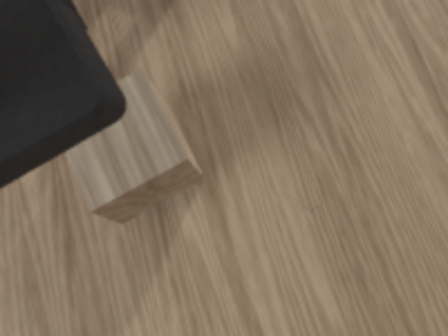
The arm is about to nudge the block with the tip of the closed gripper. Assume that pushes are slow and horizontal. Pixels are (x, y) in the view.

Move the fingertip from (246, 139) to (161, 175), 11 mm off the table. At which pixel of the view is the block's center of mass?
(131, 148)

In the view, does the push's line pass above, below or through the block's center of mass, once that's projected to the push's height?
Below it

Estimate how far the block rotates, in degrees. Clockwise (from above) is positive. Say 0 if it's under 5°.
22
